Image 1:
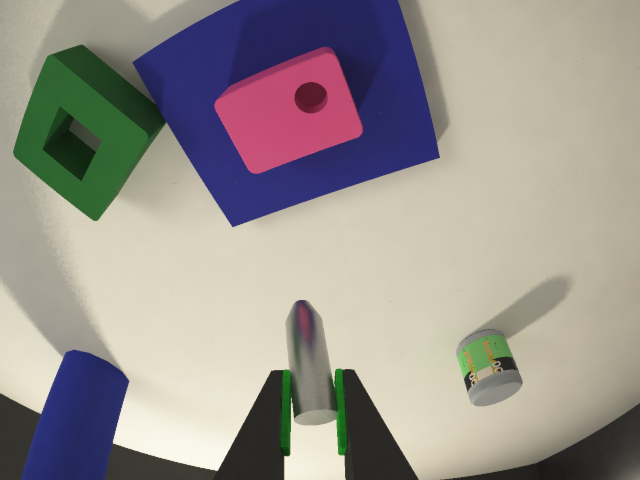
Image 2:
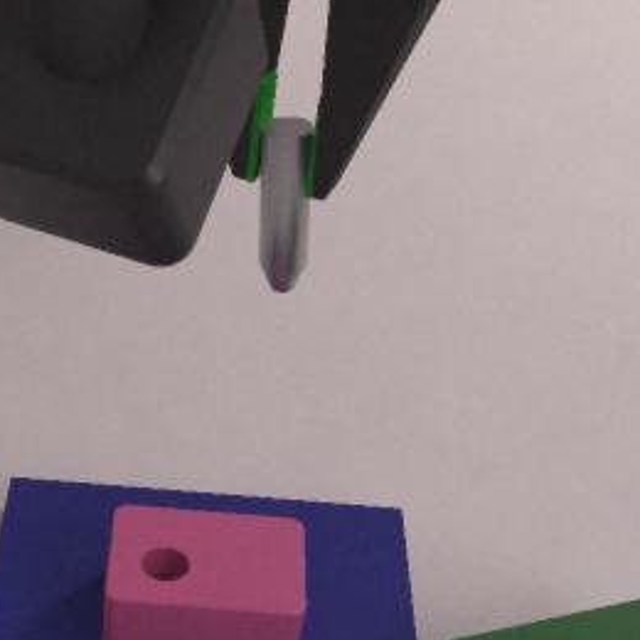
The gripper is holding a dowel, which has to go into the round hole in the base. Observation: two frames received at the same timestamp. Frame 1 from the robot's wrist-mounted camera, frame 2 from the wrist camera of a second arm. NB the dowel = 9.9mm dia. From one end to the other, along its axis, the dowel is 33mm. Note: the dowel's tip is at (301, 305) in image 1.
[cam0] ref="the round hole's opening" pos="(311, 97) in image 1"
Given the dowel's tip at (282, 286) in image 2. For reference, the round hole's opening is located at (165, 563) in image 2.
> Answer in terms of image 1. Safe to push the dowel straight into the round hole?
No. Swing the dowel's rear end 6 degrees left, pivoting on its tip. Move the dowel 2.0 mm right and 44.5 mm closer to the camera. Then push it straight in.
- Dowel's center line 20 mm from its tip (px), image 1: (309, 369)
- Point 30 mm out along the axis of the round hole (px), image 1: (311, 131)
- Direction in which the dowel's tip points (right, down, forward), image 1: [-0.13, -0.63, 0.77]
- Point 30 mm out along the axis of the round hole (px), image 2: (175, 449)
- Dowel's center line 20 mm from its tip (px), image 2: (285, 192)
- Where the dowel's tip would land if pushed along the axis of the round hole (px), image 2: (258, 450)
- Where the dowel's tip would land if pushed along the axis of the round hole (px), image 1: (303, 216)
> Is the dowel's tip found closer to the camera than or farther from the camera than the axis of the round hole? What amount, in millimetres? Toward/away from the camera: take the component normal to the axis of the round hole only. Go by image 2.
41.1 mm farther
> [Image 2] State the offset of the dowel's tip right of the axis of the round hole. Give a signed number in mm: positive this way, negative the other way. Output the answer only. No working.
17.1
